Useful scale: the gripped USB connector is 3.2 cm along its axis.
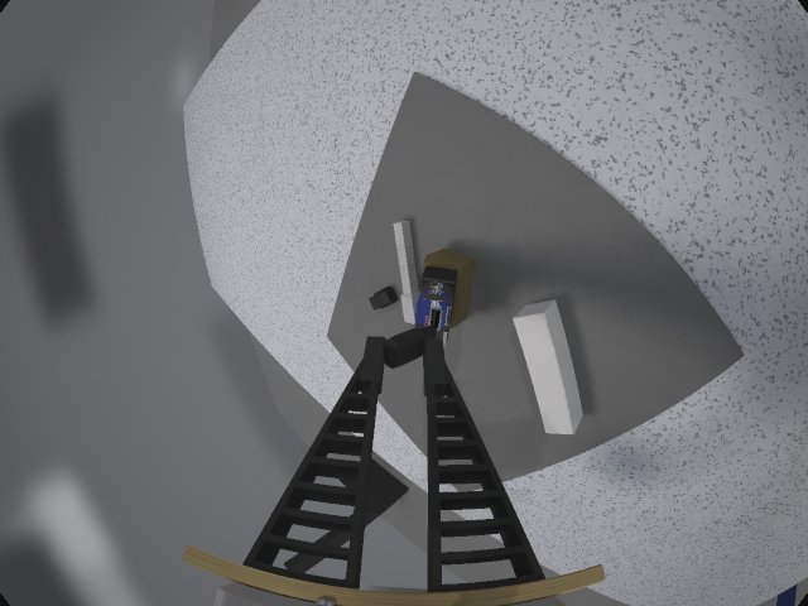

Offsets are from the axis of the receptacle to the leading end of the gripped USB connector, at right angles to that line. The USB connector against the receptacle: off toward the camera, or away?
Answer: away
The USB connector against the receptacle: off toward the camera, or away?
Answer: away
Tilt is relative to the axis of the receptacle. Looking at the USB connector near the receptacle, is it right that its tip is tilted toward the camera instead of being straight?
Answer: No
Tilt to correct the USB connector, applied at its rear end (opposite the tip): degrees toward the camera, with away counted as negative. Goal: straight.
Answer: -9°
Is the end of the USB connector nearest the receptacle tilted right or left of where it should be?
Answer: right
